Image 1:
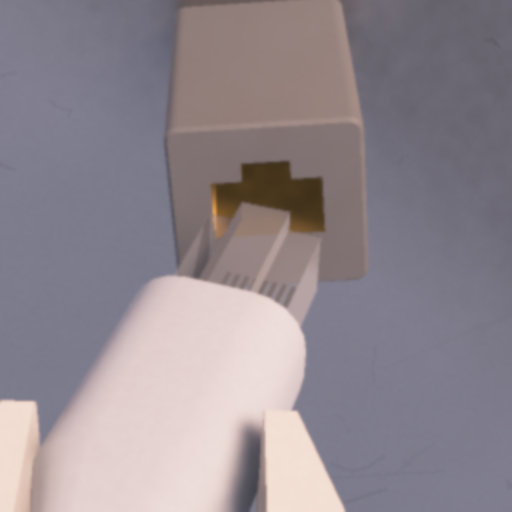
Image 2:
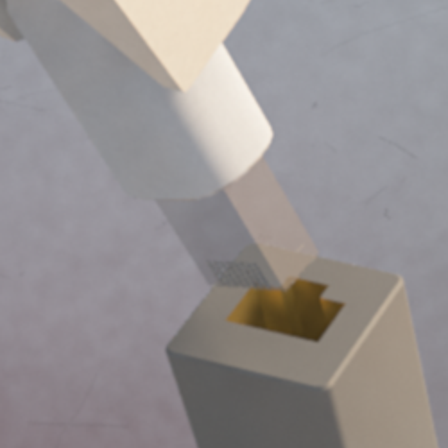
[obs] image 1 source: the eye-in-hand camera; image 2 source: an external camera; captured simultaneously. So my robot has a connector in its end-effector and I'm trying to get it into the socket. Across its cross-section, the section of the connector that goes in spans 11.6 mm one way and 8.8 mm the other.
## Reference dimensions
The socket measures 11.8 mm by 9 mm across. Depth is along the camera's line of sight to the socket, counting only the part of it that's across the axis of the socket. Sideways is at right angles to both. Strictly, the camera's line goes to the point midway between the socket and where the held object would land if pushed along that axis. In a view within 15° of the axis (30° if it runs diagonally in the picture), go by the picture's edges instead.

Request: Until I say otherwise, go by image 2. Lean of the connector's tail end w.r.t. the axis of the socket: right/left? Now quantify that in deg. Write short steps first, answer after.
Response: Leading end at (264, 270)
20 mm back along its center line: (176, 126)
If it were straight, that would be at (226, 129)
The difference has a component of 47.8 px left
At about 9.83 px/mm, that's 47.8 / 9.83 = 4.9 mm
Its tail end leans asin(4.9 / 20) = 14° that way, so its leading end points right
So: Left, 14°
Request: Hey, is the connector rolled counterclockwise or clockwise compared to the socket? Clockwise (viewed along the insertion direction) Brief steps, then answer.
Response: Across its leading end, its midline runs from (242, 296) to (287, 246)
Matched to the socket, that would run from (245, 296) to (283, 246)
So it's rolled about 6° clockwise
So: Clockwise
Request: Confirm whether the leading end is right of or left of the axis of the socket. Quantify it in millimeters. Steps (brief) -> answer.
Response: Leading end at (264, 270), socket at (285, 312)
Gap along the axis ≈ 6.9 mm
Pushed straight in, it lands at (277, 315)
Its miss has a component of 9.3 px left
Scale that way ≈ 9.01 px/mm
Offset = 9.3 / 9.01 = 1.0 mm
So: Left, 1.0 mm
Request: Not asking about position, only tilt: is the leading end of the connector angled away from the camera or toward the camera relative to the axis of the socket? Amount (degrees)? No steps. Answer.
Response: Toward, 11°
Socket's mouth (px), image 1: (268, 207)
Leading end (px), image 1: (264, 250)
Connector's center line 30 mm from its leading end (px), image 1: (163, 446)
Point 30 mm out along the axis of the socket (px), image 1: (276, 389)
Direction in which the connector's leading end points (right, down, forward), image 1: [0.32, -0.45, 0.84]
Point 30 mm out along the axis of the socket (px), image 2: (229, 102)
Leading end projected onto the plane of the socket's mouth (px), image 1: (262, 214)
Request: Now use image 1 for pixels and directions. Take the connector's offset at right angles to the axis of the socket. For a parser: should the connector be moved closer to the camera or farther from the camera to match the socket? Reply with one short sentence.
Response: It should be moved closer to the camera.
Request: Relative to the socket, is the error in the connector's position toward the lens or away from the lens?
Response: Away from the lens
